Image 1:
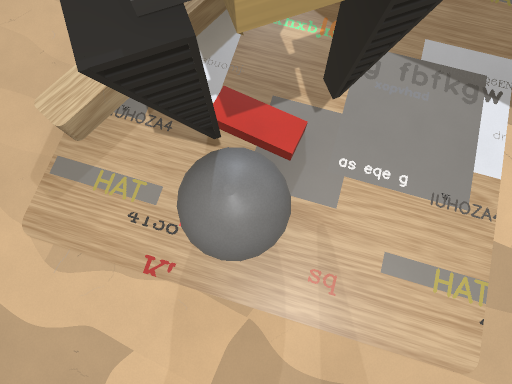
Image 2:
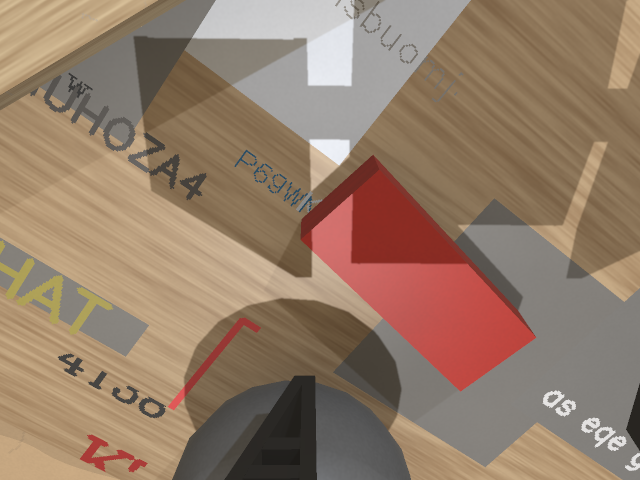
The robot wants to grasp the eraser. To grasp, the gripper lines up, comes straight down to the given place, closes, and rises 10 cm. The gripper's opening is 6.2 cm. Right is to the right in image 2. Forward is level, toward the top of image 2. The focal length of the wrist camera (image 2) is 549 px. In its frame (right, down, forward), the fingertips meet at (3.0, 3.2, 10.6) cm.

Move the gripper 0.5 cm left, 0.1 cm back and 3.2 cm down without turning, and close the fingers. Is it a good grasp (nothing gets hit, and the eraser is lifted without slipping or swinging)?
Yes

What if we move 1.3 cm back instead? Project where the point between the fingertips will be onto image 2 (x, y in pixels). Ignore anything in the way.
(468, 453)

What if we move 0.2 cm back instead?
(474, 412)

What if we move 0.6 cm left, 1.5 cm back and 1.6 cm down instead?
(424, 410)

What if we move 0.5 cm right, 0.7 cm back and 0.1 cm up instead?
(497, 434)

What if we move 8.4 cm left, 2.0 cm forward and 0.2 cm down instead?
(21, 312)

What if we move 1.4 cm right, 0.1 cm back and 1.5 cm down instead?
(519, 361)
